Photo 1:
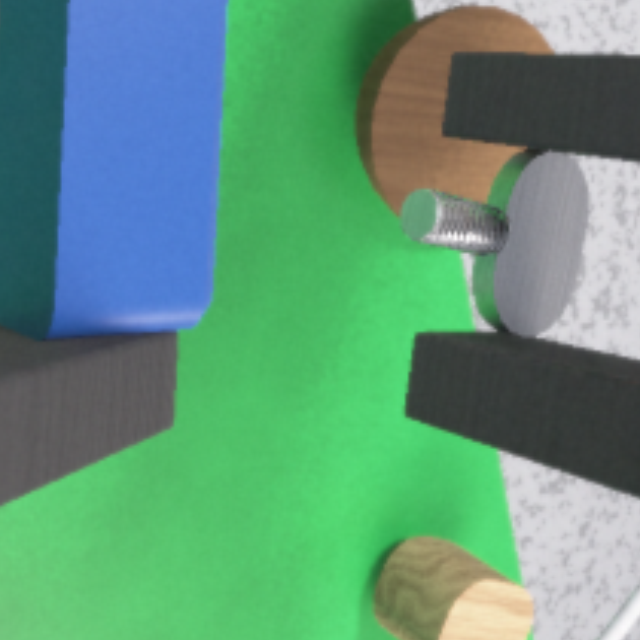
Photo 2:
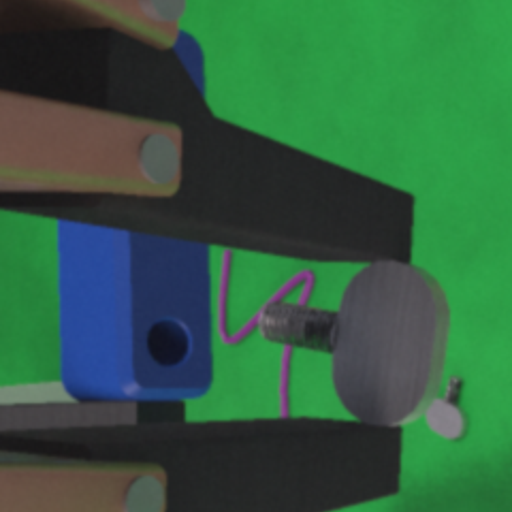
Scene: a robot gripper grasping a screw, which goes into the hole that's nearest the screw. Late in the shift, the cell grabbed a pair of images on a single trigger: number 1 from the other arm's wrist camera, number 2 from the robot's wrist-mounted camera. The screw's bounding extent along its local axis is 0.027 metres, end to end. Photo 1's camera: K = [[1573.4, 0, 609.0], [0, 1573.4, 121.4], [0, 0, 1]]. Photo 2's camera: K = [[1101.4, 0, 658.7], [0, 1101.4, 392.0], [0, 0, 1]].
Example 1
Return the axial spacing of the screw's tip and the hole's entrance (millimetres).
26.3

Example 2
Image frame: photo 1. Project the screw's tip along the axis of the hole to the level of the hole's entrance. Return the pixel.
(195, 220)

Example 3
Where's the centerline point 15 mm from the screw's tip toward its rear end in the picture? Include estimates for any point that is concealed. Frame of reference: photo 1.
(506, 235)

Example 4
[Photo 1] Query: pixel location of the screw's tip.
(418, 214)

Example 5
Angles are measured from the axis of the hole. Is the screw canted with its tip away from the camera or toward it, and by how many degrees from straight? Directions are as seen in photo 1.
Tip toward the camera, 12°

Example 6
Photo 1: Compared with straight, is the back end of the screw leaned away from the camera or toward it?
Away from the camera

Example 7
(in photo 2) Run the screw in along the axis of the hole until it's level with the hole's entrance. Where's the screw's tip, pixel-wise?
(156, 332)

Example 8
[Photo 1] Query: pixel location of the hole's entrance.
(184, 232)

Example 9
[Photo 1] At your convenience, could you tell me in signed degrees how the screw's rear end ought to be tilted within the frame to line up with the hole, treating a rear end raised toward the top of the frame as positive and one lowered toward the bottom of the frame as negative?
+11°

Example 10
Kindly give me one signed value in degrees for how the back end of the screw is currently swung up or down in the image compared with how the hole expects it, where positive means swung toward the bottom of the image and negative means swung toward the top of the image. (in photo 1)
+11°

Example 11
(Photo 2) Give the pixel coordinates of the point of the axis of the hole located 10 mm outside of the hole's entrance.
(211, 338)

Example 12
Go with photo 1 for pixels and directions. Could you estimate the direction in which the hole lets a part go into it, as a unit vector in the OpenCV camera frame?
[-0.74, -0.02, -0.67]

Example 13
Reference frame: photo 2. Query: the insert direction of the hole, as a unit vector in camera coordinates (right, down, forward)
[-0.85, 0.03, 0.52]

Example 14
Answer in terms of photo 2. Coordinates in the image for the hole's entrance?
(169, 342)

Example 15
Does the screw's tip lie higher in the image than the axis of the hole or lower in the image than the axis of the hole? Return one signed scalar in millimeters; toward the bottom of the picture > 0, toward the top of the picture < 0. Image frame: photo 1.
-1.1

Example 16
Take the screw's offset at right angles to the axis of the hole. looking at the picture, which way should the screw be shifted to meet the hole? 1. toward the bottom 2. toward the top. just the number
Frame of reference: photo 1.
1

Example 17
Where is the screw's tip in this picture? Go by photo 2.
(272, 321)

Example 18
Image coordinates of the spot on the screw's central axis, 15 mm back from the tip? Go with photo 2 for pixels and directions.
(361, 338)

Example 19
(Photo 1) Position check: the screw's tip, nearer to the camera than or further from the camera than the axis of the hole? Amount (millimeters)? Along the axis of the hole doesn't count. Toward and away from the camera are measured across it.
2.4 mm nearer

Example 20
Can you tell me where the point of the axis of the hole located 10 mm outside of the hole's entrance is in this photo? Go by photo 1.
(274, 229)

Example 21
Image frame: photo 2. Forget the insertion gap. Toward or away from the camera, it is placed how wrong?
Too much toward the camera

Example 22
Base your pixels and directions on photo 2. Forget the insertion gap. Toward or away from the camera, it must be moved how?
Away from the camera
